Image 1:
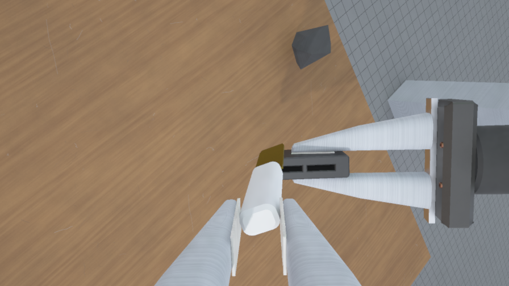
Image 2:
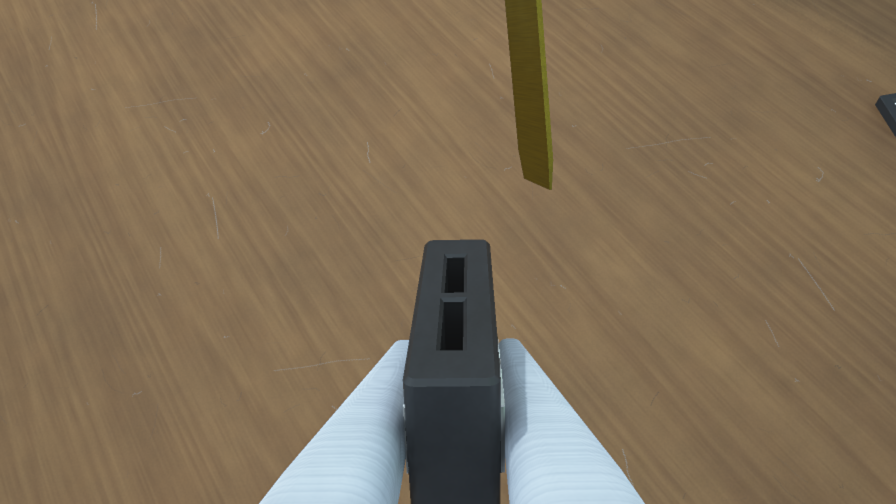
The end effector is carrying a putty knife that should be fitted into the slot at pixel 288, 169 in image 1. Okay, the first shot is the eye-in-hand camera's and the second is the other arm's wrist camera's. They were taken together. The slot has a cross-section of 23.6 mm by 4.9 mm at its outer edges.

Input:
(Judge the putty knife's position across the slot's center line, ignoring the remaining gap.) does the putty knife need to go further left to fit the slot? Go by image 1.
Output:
no

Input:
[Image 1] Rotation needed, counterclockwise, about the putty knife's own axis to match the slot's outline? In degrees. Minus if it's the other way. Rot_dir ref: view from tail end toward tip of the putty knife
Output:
-19

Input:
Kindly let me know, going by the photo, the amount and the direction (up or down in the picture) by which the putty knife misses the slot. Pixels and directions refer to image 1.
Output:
Up, 22 mm

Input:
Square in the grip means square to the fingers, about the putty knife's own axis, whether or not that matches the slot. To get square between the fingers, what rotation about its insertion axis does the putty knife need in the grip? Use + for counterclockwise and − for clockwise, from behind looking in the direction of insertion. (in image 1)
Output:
-20°

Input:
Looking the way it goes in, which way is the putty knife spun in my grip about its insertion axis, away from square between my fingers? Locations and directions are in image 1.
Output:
Counterclockwise

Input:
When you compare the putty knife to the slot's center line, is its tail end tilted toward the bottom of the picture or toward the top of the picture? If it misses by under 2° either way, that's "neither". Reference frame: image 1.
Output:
down

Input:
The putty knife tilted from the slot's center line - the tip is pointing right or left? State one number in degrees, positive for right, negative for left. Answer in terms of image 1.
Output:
+3
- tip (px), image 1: (272, 147)
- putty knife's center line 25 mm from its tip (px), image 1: (270, 155)
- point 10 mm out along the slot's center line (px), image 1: (289, 171)
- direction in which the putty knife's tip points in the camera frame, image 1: [0.07, -0.24, 0.97]
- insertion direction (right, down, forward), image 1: [0.02, -0.15, 0.99]
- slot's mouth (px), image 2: (454, 272)
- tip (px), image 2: (537, 183)
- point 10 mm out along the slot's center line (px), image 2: (453, 236)
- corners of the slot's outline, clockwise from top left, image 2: (447, 255), (464, 254), (463, 291), (444, 291)
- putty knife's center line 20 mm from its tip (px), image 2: (531, 109)
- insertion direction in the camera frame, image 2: [0.02, 0.92, 0.39]
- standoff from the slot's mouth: 20 mm
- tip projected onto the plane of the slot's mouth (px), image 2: (535, 251)
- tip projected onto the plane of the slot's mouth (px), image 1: (272, 143)

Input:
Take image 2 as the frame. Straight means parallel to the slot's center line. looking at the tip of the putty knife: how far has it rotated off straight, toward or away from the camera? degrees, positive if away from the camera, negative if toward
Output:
-3°

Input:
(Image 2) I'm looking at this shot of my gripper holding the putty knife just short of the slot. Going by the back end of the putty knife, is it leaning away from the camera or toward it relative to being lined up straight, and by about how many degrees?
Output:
Away from the camera, 3°

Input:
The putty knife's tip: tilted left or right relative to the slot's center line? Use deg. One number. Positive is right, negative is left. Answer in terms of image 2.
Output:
+6

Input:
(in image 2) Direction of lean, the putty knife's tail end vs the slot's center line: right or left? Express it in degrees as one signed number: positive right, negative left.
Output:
-6

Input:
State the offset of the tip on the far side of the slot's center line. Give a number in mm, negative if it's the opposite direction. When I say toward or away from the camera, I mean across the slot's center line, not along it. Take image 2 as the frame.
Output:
+14
